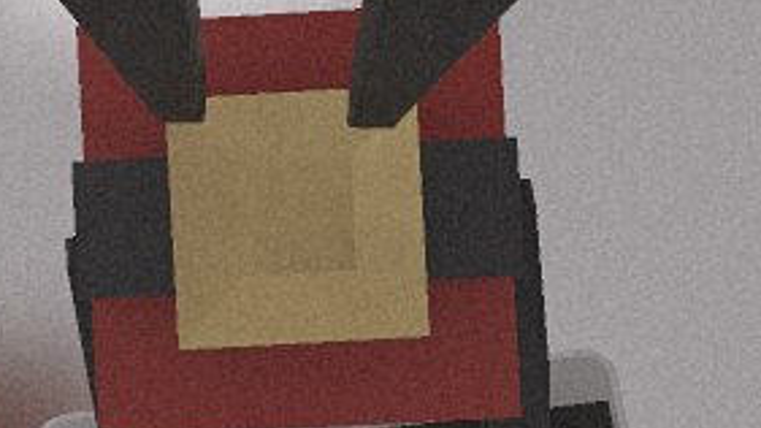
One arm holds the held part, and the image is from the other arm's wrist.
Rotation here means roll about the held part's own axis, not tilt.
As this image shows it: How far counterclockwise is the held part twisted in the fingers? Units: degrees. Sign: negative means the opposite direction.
-4
